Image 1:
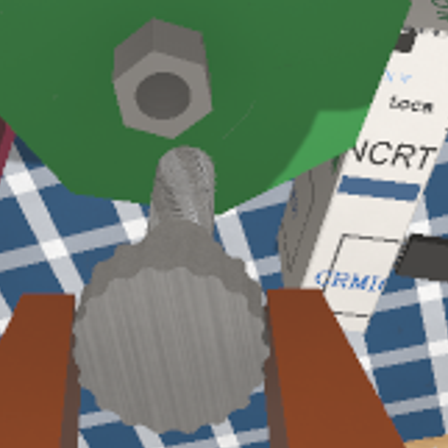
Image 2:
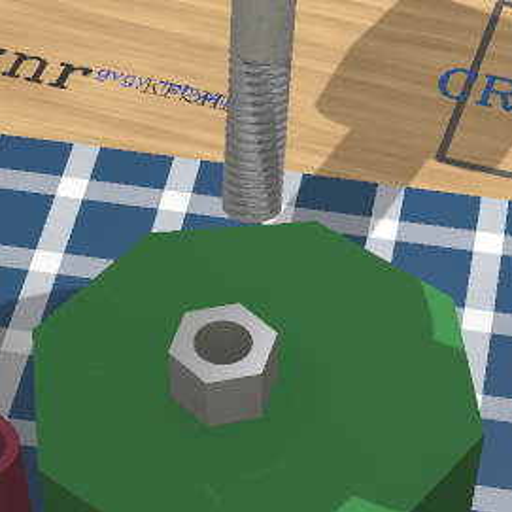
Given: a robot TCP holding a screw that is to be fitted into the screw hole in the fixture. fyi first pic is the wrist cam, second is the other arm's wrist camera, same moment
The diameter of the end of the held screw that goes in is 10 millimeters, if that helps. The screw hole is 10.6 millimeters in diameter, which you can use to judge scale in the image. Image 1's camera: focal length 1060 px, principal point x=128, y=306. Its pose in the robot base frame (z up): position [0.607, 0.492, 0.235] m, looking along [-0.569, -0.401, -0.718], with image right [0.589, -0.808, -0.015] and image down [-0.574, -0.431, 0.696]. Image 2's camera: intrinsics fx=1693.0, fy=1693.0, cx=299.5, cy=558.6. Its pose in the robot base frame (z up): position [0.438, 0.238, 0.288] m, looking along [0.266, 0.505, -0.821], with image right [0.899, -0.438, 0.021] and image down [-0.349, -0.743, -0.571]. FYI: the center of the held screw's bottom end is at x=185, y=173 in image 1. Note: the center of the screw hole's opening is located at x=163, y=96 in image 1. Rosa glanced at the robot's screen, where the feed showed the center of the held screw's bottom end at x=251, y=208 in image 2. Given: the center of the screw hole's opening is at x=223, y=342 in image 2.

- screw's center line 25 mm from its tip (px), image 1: x=179, y=240
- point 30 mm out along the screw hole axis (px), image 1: x=164, y=195
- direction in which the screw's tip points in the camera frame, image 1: [0.08, -0.50, 0.86]
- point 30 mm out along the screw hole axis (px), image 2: x=220, y=217
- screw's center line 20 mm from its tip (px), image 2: x=258, y=94
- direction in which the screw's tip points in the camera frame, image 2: [-0.07, 0.75, 0.66]
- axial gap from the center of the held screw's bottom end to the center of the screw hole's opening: 0.0298 m
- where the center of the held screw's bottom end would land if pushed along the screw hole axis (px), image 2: x=251, y=332
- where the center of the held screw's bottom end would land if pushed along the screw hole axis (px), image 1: x=181, y=75
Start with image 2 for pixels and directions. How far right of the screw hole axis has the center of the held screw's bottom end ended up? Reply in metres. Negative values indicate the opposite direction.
+0.0051
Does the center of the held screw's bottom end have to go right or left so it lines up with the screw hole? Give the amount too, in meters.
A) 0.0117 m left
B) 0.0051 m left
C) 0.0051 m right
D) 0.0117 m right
B
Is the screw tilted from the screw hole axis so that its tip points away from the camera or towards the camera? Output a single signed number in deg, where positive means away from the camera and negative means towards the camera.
-14
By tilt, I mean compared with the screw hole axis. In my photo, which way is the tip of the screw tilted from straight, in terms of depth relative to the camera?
Toward the camera
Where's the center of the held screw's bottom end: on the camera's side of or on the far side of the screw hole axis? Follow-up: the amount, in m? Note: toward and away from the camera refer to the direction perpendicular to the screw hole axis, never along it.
0.0023 m to the far side
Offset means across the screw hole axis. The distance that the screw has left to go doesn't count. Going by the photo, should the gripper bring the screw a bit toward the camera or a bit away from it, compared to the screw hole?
A bit toward the camera, 2.3 mm.
